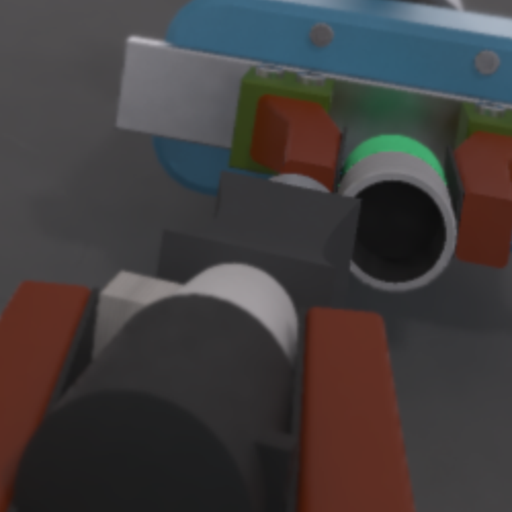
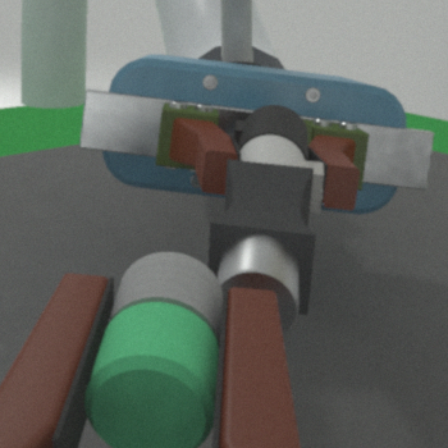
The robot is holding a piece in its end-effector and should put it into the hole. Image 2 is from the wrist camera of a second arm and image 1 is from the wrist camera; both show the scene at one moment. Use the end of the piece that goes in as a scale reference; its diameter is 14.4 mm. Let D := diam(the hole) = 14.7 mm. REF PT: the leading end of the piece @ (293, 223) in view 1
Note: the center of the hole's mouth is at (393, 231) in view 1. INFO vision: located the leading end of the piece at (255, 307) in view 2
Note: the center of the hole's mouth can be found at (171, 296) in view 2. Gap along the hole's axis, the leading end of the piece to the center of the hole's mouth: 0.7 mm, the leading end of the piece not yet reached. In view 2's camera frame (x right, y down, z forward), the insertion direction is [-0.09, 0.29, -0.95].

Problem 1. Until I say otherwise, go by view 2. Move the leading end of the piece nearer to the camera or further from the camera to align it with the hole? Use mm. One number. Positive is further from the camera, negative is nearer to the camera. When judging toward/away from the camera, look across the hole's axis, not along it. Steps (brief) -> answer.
View 2: tip at (255, 307), hole at (171, 296)
View 1: tip at (293, 223), hole at (393, 231)
Let g be the gap along the axis, d the offset away from view 2's camera, and s the offset to the right in view 2
s ≈ 14.1 mm
In view 2 it looks 0.9 mm out along the axis: 0.61 g - 0.79 d + 0.08 s = 0.9
In view 1 it looks -1.1 mm out along the axis: 0.29 g + 0.95 d - 0.14 s = -1.1
Solving: g = 0.6 mm, d = 0.7 mm
Final answer: -0.7
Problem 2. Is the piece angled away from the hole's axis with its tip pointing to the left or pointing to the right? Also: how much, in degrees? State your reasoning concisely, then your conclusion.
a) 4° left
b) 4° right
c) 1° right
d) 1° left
Tip at (255, 307)
50 mm back along its center line: (270, 174)
If it were straight, that would be at (254, 172)
The difference has a component of 15.4 px to the right
At about 4.17 px/mm, that's 15.4 / 4.17 = 3.7 mm
Its back end leans asin(3.7 / 50) = 4° that way, so its tip points to the left
Final answer: a
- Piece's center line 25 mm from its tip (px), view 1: (260, 283)
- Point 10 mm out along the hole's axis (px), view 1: (394, 254)
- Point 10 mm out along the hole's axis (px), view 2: (177, 261)
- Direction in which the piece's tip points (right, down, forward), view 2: [-0.17, 0.28, -0.95]
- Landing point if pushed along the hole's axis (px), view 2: (255, 310)
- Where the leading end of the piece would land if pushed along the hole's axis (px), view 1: (294, 221)
